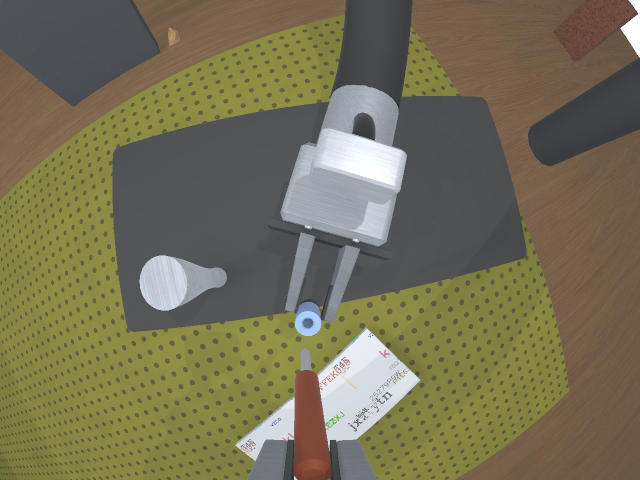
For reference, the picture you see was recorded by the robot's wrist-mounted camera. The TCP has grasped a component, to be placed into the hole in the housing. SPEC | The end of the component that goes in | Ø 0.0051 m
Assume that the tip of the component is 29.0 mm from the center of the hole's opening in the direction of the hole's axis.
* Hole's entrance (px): (308, 323)
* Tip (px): (304, 348)
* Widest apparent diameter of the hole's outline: 11 px
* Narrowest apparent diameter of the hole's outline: 10 px
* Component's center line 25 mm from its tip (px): (305, 365)
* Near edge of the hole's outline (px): (308, 318)
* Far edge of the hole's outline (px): (307, 328)
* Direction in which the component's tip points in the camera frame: [-0.07, 0.00, 1.00]
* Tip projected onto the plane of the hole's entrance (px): (305, 333)
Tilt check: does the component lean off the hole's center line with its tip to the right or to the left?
Left
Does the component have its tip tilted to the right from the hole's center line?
No
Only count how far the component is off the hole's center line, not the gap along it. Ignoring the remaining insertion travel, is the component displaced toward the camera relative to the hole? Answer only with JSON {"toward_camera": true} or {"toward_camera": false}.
{"toward_camera": false}
